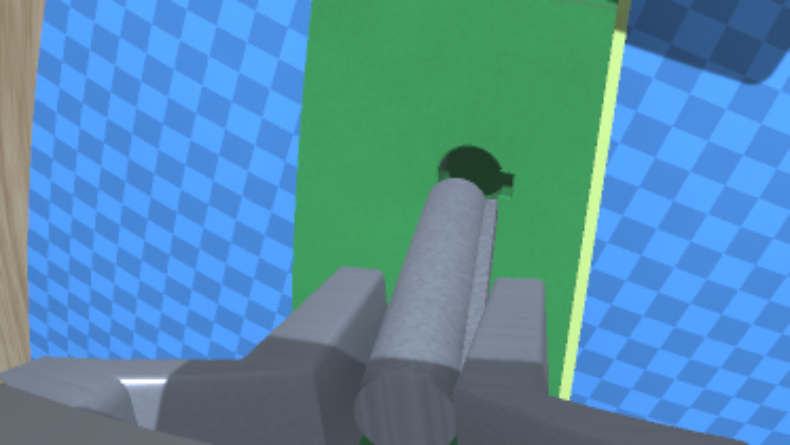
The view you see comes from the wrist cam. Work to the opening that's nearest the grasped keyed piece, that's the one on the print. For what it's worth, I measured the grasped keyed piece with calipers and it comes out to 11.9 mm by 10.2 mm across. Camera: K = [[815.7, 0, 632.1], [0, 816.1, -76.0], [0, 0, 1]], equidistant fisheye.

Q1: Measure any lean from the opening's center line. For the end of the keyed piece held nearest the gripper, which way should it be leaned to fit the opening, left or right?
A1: left
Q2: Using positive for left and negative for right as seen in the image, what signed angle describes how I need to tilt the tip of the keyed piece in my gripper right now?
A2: -6.7°
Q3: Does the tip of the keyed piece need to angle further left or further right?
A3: Further right
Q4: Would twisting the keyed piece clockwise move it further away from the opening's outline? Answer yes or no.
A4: No
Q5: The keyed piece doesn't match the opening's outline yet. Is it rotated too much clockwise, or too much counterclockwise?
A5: It's rotated too much counterclockwise.
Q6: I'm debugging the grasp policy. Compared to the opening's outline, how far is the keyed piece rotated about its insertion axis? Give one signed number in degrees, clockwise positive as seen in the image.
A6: -8.6°
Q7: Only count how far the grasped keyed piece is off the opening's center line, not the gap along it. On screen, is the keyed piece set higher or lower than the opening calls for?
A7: lower
